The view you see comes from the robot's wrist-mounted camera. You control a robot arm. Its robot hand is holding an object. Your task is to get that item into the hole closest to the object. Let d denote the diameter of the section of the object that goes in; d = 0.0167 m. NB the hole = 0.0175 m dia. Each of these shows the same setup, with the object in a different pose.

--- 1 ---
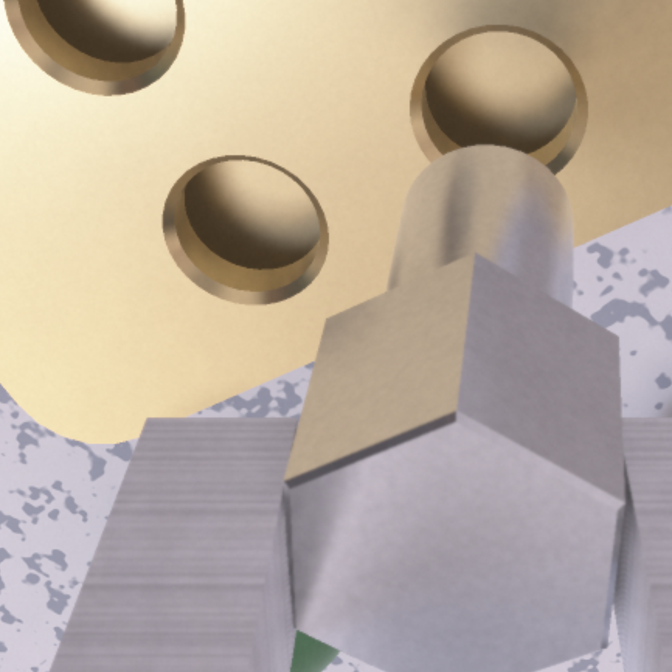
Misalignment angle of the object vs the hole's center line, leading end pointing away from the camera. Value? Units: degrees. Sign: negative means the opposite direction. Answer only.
0
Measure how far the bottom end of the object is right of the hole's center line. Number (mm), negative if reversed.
0.0
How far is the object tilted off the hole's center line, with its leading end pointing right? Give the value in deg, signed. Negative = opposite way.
0
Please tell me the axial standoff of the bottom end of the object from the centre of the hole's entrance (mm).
25.6

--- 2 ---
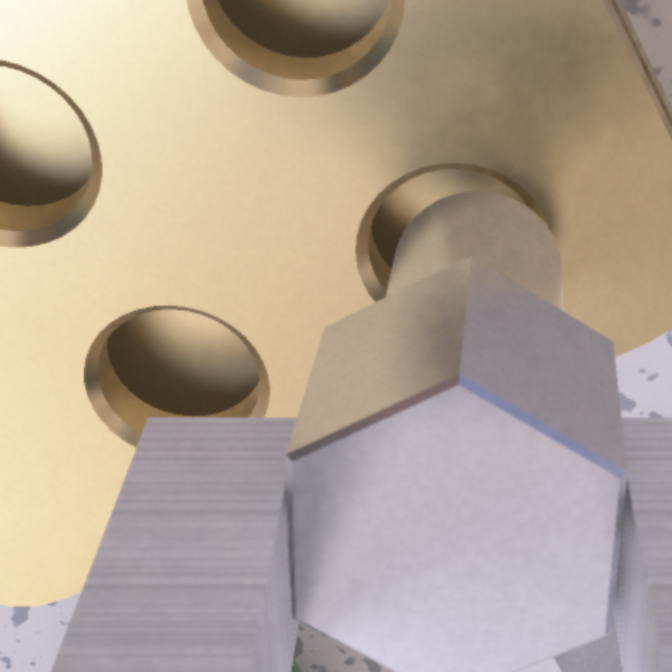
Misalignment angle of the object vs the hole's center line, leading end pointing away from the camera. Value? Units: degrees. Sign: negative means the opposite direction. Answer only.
8
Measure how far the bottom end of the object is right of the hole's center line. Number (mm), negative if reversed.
2.4
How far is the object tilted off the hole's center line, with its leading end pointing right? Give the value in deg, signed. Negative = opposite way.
3
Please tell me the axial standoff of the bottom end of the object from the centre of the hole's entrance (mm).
2.6

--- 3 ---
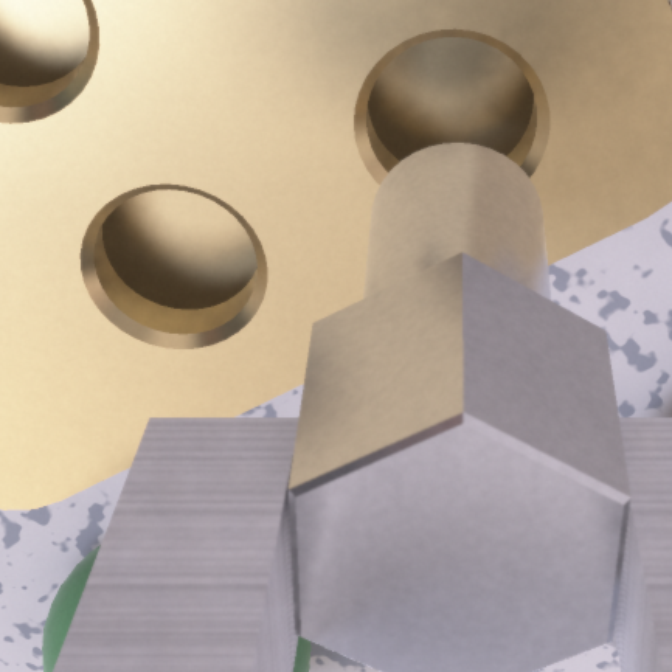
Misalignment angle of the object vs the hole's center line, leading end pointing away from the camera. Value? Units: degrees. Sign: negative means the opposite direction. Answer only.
-1
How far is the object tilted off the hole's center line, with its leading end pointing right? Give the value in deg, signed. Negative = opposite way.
1
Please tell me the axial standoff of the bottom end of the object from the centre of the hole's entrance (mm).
10.4

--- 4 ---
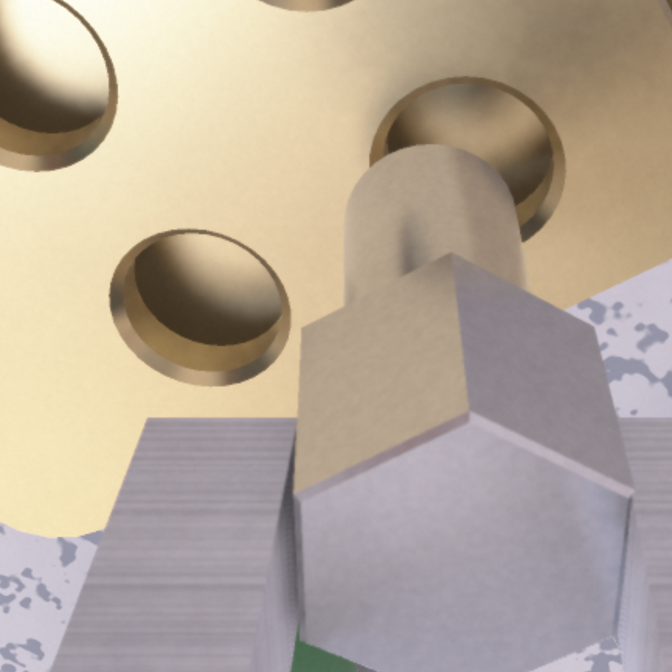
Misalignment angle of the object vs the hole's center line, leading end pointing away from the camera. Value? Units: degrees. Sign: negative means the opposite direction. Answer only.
1
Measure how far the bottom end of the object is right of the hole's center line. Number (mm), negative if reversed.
-3.1
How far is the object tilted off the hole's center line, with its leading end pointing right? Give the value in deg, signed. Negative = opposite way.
-6
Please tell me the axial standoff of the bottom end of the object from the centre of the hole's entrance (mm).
7.6

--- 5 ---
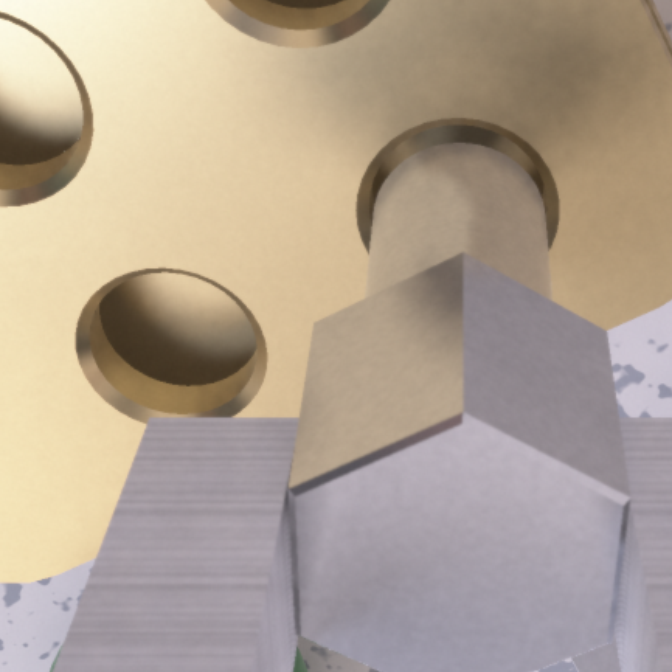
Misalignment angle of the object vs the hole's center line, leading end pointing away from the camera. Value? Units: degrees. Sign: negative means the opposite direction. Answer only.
0
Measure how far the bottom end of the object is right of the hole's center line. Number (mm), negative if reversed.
0.1
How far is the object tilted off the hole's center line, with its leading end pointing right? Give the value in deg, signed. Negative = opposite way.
0
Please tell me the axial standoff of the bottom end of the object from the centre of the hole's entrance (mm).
0.2

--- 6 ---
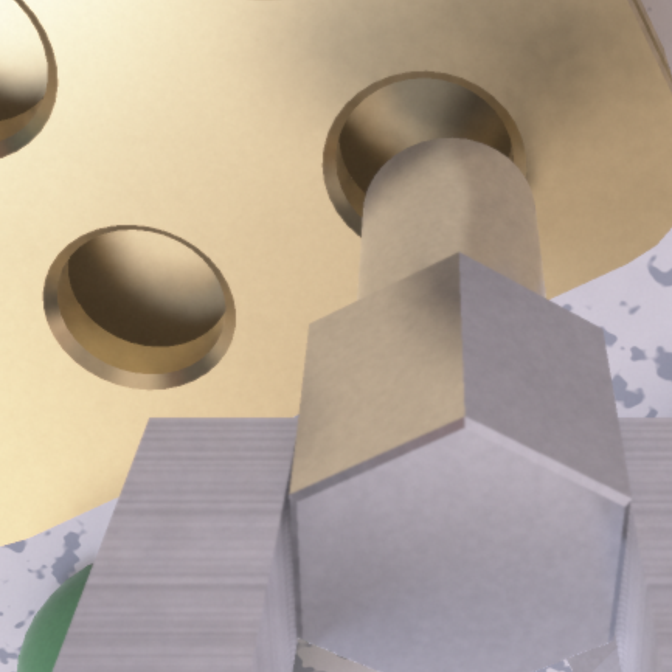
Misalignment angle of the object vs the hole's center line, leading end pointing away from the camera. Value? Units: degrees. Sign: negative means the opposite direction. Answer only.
-1
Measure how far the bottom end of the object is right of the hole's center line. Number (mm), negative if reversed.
2.5
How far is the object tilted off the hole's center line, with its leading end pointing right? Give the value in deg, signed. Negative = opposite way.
-1
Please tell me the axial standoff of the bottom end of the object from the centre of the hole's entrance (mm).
2.7
